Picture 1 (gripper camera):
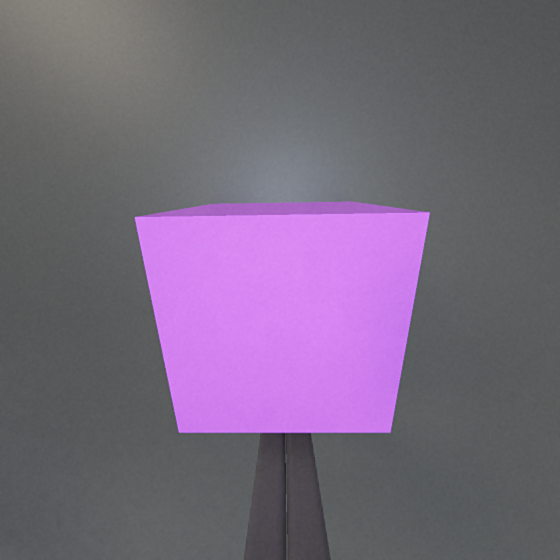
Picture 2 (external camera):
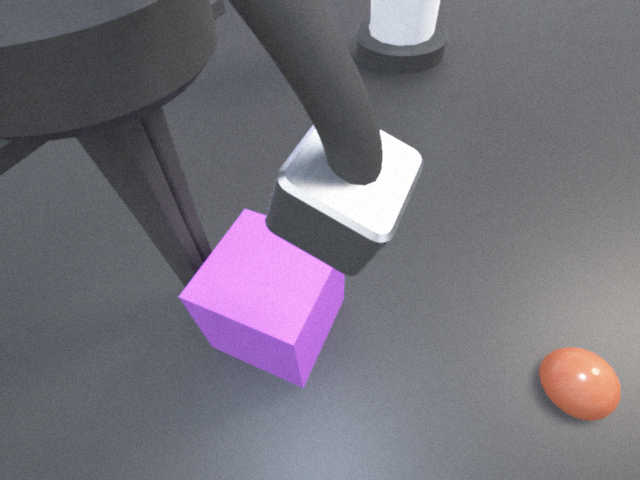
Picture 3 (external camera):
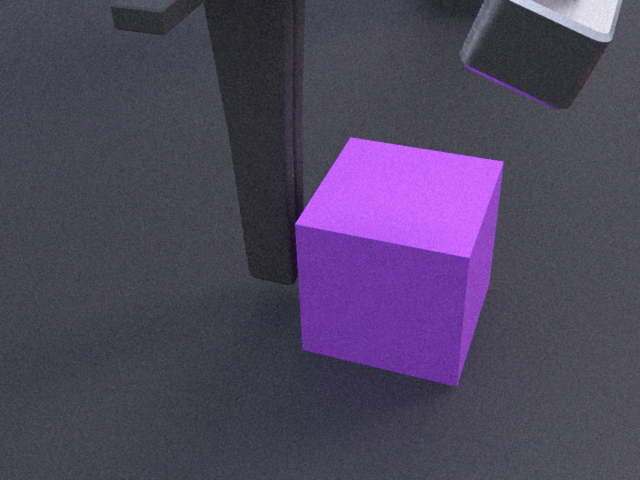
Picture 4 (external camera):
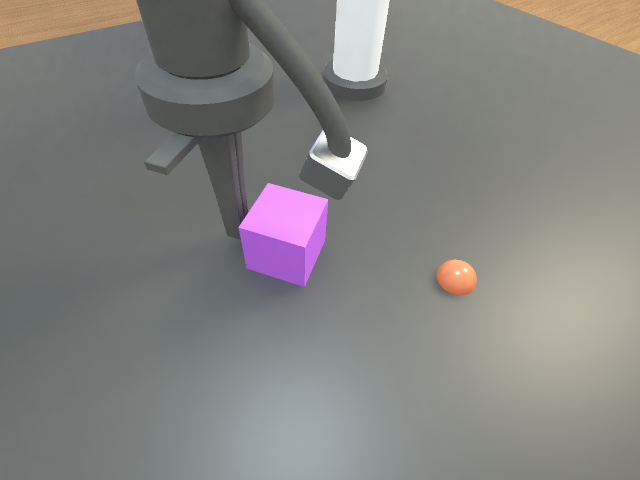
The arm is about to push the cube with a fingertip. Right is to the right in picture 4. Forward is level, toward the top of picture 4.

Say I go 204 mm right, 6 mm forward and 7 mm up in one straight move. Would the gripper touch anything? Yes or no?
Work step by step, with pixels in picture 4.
Path of the gripper's tip: (238, 234) to (468, 230)
Height above the table: 8 mm to 15 mm
After 10 mm, a finger hits the cube at (259, 196).
Answer: Yes
